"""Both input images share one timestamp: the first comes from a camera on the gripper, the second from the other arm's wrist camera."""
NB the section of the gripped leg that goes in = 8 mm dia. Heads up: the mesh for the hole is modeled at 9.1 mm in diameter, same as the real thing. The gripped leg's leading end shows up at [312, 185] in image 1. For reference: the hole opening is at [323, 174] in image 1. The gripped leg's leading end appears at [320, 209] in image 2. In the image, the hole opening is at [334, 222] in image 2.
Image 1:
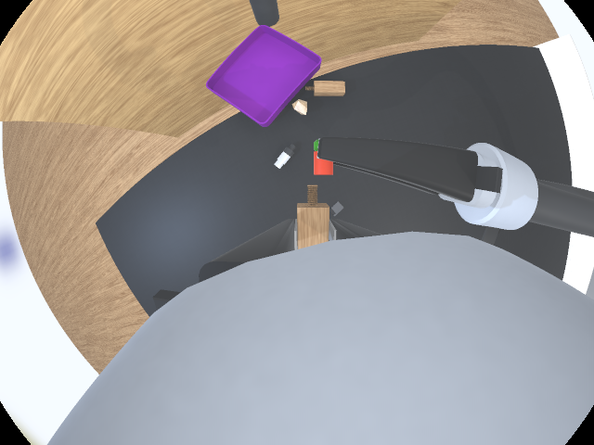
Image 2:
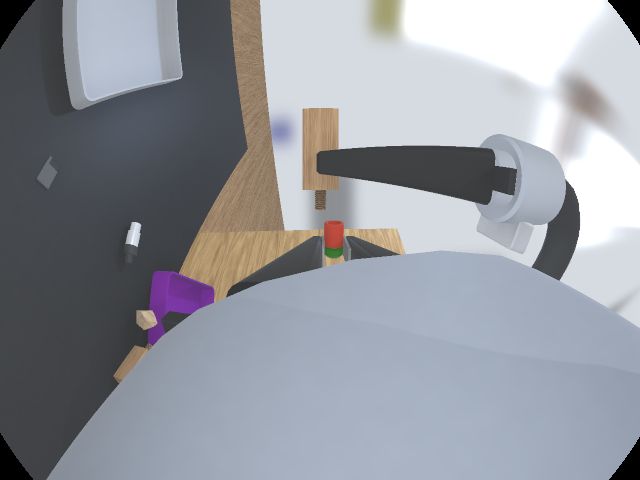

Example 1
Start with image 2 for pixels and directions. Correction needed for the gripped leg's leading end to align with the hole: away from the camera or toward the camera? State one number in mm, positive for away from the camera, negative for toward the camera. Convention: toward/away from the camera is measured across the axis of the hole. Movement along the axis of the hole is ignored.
-6.9
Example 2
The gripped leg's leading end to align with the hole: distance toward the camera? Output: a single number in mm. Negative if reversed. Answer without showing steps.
6.9
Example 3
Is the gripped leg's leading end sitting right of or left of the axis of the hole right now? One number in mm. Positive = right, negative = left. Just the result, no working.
-9.2
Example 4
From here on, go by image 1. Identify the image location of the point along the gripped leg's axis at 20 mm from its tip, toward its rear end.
[312, 212]
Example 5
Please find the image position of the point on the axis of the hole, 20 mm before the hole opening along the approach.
[323, 203]
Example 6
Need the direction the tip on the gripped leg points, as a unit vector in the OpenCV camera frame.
[-0.01, -0.97, -0.23]
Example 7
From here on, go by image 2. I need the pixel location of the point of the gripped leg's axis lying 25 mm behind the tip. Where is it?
[320, 172]
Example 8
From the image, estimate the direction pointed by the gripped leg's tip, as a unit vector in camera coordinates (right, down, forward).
[0.00, 0.94, 0.34]
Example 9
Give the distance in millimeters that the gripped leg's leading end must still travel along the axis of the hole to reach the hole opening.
7.8 mm
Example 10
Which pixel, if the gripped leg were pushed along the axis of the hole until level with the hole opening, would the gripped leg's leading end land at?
[320, 220]
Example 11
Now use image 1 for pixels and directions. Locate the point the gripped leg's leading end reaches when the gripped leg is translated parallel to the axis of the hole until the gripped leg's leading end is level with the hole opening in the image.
[312, 174]
